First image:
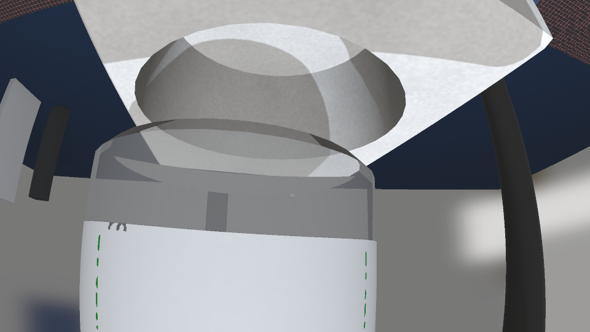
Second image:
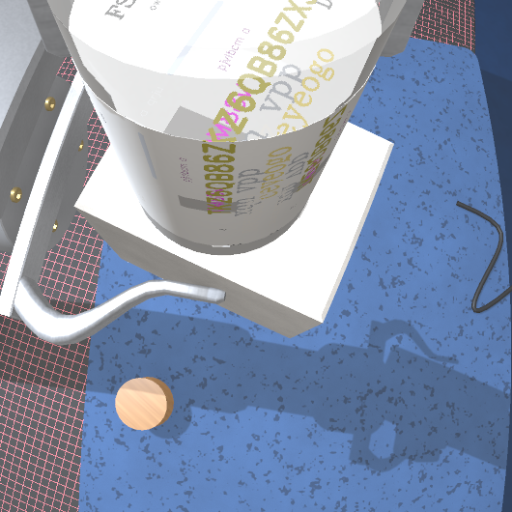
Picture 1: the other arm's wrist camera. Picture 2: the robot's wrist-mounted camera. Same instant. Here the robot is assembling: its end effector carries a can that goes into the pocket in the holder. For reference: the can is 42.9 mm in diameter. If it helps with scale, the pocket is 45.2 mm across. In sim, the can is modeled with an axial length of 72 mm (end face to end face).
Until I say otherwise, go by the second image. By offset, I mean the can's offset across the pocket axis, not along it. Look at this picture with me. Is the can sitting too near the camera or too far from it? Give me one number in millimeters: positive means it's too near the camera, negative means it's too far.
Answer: +4.8 mm
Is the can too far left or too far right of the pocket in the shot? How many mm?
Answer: Left, 1.6 mm
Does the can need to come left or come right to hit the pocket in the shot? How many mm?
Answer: Right, 1.6 mm
